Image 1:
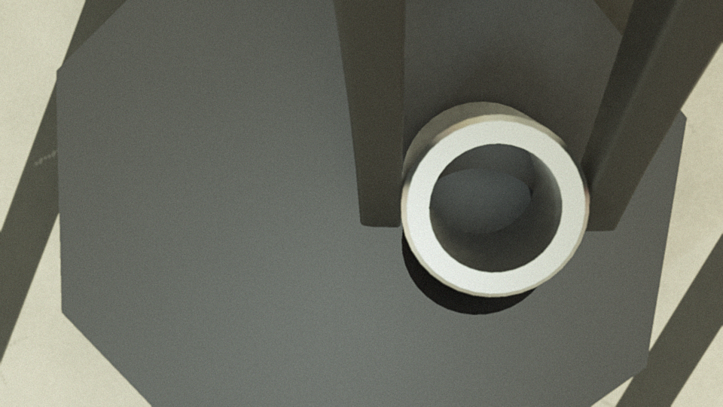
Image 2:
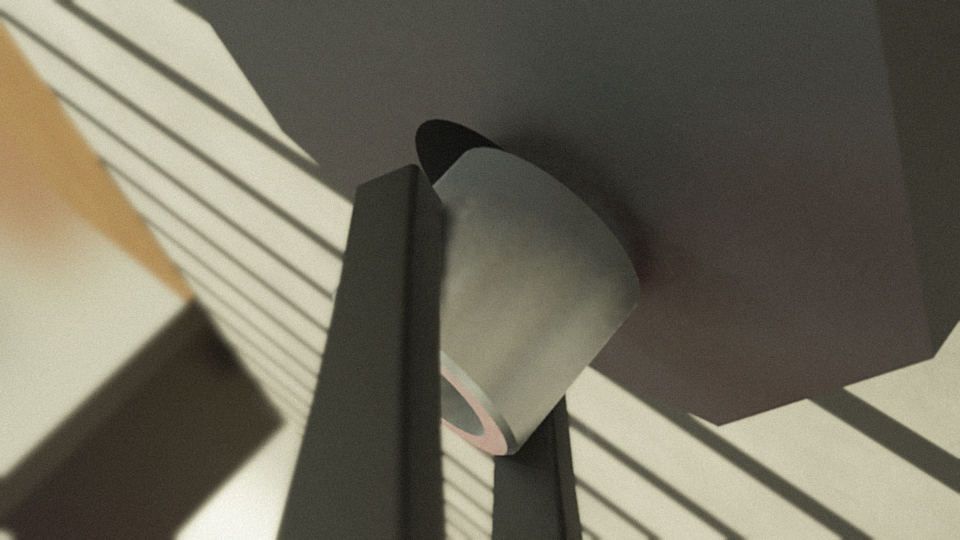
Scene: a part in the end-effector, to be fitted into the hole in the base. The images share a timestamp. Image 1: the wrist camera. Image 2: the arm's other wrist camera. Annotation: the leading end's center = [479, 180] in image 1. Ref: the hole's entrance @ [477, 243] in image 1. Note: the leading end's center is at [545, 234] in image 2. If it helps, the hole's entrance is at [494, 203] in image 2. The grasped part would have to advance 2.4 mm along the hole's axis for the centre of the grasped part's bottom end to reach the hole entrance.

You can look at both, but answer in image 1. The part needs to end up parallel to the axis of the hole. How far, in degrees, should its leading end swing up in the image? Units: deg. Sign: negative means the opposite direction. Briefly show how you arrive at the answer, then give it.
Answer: Leading end at [479, 180]
20 mm back along its center line: [493, 205]
If it were straight, that would be at [490, 205]
The difference has a component of 0.3 px down in the image
At about 6.83 px/mm, that's 0.3 / 6.83 = 0.0 mm
Its rear end leans asin(0.0 / 20) = 0° that way
Answer: 0
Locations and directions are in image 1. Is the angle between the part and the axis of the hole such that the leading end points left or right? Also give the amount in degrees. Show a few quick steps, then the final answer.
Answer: Leading end at [479, 180]
20 mm back along its center line: [493, 205]
If it were straight, that would be at [490, 205]
The difference has a component of 3.3 px right
At about 7.05 px/mm, that's 3.3 / 7.05 = 0.5 mm
Its rear end leans asin(0.5 / 20) = 1° that way, so its leading end points left
Answer: 1 degree left
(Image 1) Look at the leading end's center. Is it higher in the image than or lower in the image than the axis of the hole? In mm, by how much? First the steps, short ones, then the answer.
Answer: Leading end at [479, 180], hole at [477, 243]
Gap along the axis ≈ 2.4 mm
Pushed straight in, it lands at [478, 177]
Its miss has a component of 65.7 px up in the image
Scale that way ≈ 5.62 px/mm
Offset = 65.7 / 5.62 = 11.7 mm
Answer: 11.7 mm higher
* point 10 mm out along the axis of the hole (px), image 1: [481, 259]
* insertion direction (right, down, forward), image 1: [0.07, -0.22, 0.97]
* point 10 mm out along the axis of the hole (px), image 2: [441, 257]
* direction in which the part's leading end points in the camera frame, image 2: [0.64, -0.70, 0.32]
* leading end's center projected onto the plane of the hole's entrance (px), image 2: [558, 220]
